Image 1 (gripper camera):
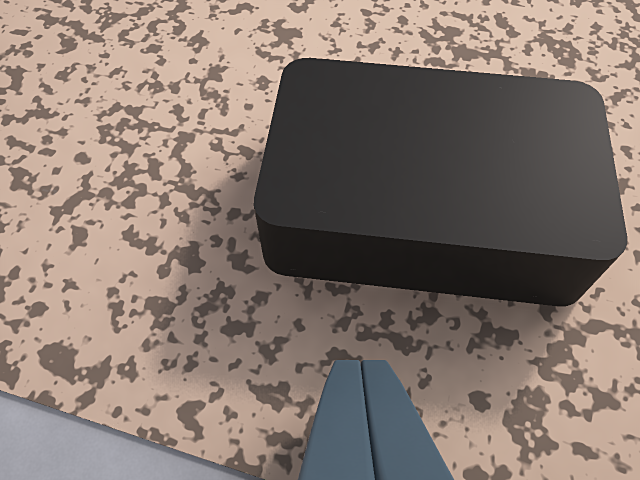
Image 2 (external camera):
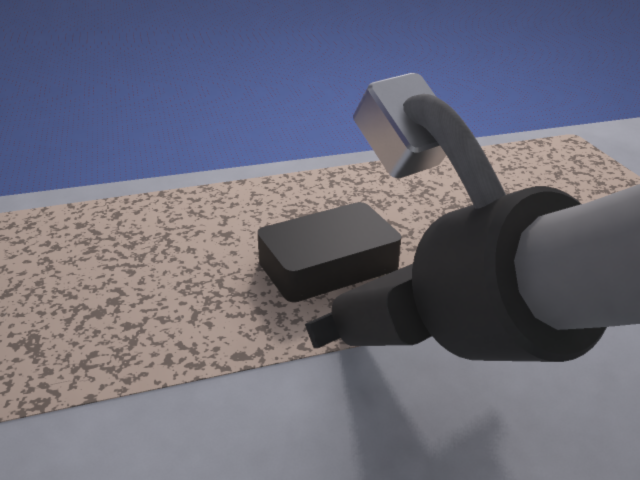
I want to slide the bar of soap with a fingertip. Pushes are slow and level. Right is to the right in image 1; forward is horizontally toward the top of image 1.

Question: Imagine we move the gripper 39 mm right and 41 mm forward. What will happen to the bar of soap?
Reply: It slides, and turns counterclockwise by about 20° (seen from above).

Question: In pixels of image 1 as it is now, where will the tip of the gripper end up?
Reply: (500, 221)

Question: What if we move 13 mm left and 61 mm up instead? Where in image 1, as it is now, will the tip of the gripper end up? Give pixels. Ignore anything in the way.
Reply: (290, 233)

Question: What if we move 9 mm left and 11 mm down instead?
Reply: (323, 381)
